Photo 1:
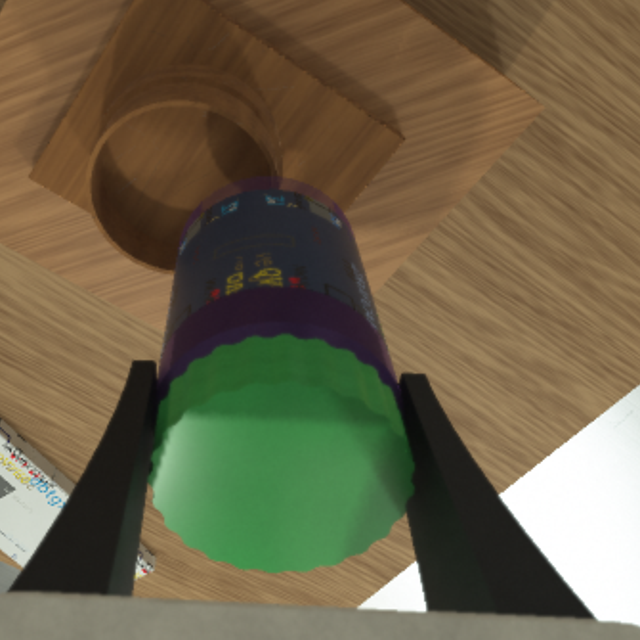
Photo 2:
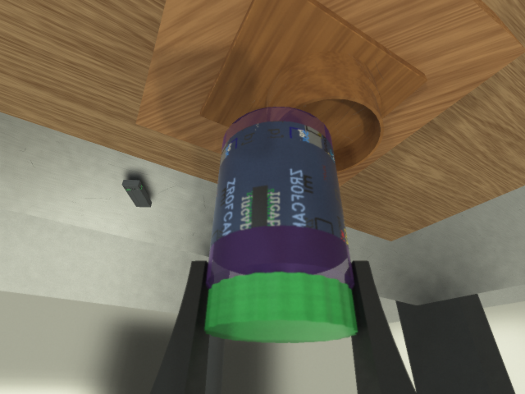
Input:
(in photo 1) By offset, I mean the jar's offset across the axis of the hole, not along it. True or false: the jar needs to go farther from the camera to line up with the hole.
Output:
False
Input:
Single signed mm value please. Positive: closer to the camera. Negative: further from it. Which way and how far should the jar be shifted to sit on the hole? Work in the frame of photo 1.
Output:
10.8
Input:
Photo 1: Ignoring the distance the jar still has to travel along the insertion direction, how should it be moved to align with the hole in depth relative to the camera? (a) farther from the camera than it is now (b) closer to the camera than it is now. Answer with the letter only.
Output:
b
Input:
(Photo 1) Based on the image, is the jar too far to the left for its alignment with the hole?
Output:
No
